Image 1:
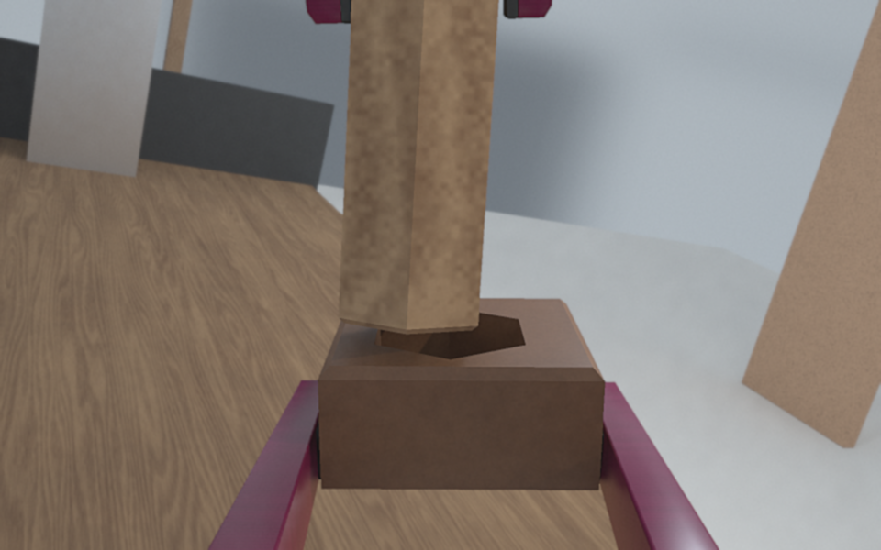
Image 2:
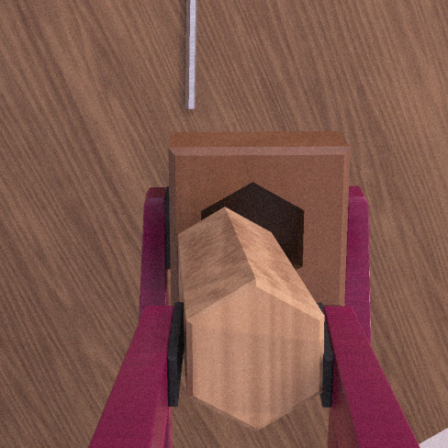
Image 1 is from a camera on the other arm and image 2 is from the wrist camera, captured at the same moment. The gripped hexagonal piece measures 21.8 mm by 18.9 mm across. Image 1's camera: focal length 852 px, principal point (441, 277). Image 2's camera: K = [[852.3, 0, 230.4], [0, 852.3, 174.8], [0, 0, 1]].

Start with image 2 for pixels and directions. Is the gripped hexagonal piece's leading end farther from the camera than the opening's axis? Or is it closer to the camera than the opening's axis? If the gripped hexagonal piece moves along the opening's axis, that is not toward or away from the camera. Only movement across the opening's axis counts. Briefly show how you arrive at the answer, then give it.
Image 2: leading end at (224, 258), opening at (252, 239)
Image 1: leading end at (409, 319), opening at (449, 330)
Let g be the gap along the axis, d the offset away from image 2's camera, and s the offset to the right in image 2
s ≈ -6.1 mm
In image 2 it looks 3.1 mm out along the axis: 0.33 g + 0.94 d + 0.05 s = 3.1
In image 1 it looks 1.5 mm out along the axis: 0.95 g - 0.31 d + 0.04 s = 1.5
Solving: g = 2.7 mm, d = 2.7 mm
Final answer: farther
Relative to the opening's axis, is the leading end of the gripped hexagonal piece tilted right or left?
left
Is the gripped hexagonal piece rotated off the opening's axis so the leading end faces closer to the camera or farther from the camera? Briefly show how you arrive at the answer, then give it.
If it were straight, the gripped hexagonal piece would be seen about 20° from end-on
It's seen about 14° from end-on
Its back end leans 20 - 14 = 6° closer to the camera, so its leading end points farther from the camera
Final answer: farther
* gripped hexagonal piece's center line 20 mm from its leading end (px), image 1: (417, 178)
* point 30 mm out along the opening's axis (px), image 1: (451, 123)
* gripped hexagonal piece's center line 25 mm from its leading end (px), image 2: (235, 291)
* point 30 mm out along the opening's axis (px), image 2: (261, 295)
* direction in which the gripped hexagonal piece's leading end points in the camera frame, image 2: [-0.08, -0.13, 0.99]
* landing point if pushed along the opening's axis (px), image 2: (224, 254)
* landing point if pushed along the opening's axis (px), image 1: (409, 337)
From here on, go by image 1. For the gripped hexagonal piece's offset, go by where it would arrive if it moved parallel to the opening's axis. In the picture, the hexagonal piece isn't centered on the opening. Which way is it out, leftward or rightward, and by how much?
Leftward, 5.8 mm
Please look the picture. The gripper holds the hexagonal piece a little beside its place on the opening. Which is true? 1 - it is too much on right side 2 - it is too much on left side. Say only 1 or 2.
2
